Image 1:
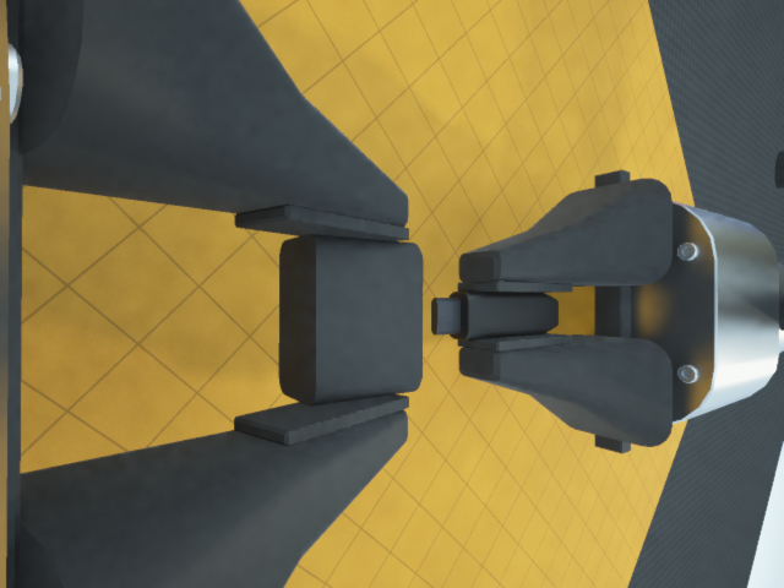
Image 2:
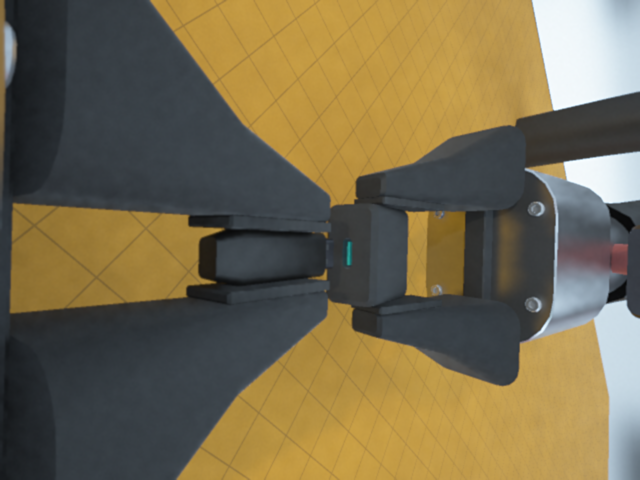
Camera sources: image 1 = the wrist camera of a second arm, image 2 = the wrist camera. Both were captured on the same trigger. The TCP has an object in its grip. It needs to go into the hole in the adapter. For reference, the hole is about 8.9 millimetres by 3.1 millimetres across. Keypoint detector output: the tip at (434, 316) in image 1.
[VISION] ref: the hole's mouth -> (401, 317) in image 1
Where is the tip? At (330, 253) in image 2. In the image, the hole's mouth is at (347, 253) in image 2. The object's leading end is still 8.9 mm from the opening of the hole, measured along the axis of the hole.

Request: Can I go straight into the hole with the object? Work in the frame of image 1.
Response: Yes. It's lined up and straight, so slide it straight in.

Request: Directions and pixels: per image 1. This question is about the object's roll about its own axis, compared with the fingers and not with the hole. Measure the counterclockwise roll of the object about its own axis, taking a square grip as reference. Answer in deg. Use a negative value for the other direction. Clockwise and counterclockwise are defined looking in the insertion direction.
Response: 0
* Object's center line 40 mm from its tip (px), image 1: (549, 312)
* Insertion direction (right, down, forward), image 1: [-0.83, -0.01, -0.56]
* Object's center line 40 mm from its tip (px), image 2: (208, 258)
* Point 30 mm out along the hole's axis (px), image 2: (278, 255)
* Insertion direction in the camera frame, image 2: [0.57, 0.01, 0.82]
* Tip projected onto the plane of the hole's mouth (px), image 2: (347, 253)
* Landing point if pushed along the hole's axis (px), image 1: (400, 317)
